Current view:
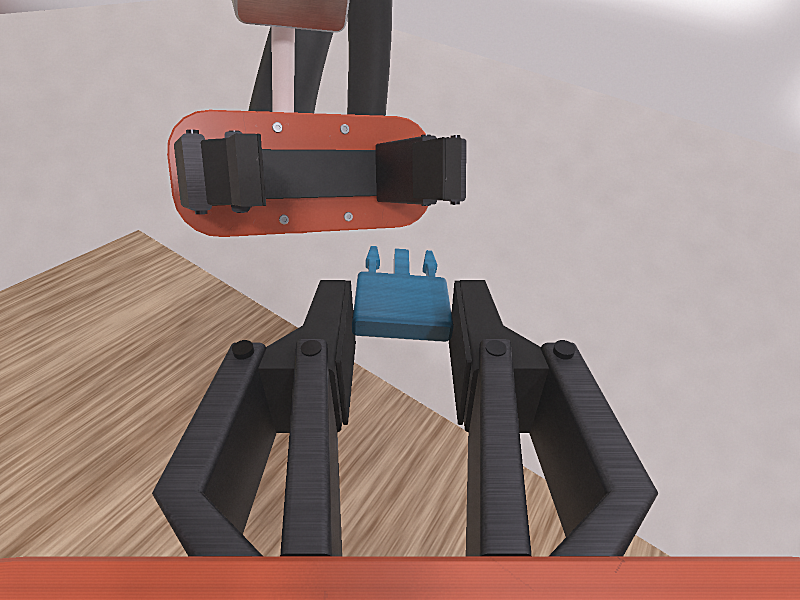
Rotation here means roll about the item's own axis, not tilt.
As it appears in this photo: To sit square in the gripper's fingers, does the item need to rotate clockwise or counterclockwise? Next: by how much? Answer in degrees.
5.3° counterclockwise

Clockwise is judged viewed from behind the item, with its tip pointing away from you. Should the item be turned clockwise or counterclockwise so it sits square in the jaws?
counterclockwise
